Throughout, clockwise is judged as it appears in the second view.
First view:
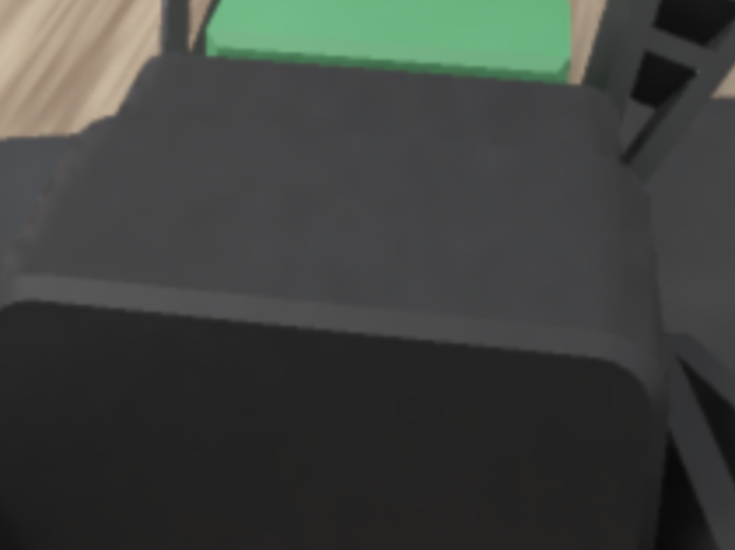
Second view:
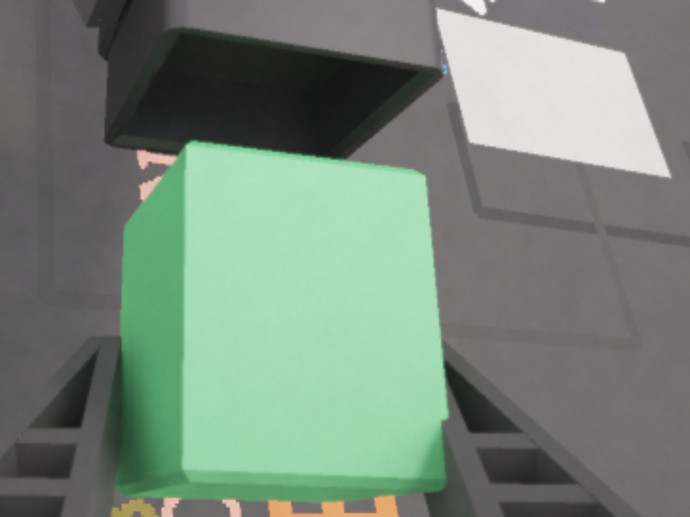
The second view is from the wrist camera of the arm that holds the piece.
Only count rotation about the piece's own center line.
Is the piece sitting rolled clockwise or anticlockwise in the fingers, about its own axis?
Clockwise
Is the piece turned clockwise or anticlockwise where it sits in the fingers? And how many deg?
19 degrees clockwise
